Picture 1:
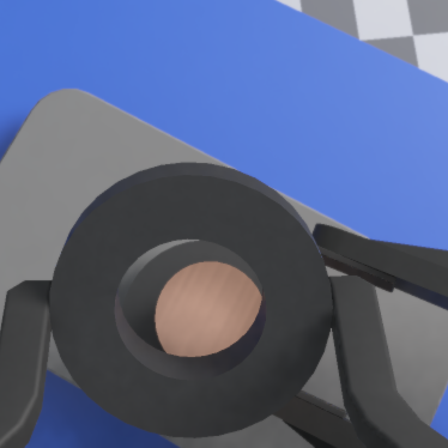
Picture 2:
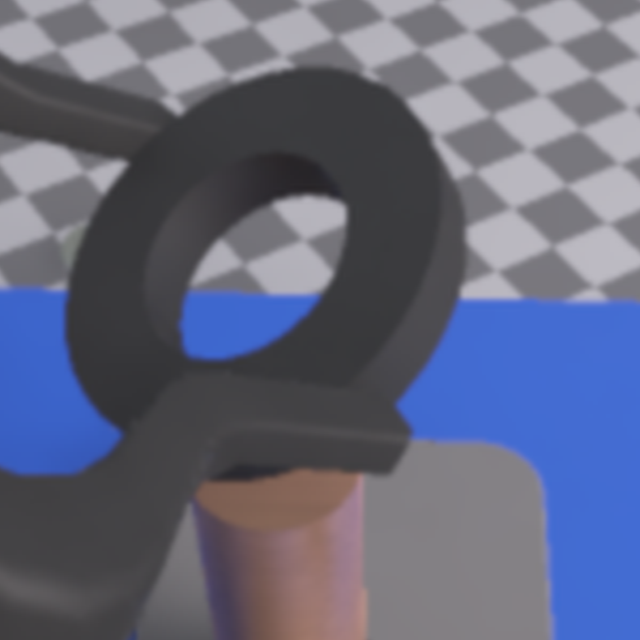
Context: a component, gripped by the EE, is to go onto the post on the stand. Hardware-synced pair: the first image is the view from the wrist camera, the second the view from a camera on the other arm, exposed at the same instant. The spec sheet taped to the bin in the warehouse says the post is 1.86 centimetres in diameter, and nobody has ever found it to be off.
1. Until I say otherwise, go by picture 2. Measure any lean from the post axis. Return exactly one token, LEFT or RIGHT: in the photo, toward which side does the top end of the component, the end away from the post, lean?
LEFT

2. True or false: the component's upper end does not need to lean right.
false

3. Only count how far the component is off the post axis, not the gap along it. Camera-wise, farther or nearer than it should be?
Farther

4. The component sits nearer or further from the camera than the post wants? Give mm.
Further, 4.4 mm.

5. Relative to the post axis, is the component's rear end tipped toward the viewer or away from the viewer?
Toward

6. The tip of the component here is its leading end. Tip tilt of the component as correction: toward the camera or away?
As correction, the tip should be tilted 11° toward the camera.

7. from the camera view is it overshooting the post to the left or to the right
to the right

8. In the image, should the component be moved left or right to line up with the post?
Left

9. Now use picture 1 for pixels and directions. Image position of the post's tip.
(210, 317)

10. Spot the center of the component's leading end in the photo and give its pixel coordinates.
(190, 290)

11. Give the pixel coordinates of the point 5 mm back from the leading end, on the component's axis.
(190, 305)

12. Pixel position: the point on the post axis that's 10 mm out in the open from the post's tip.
(212, 315)

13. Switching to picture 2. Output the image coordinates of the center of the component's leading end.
(276, 294)

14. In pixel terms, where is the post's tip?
(273, 462)

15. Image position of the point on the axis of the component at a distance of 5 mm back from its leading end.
(250, 264)

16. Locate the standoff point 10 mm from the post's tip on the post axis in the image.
(267, 392)

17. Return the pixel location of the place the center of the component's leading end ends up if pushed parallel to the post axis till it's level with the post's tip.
(287, 431)

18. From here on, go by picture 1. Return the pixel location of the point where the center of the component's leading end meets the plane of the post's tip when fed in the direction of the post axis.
(190, 297)
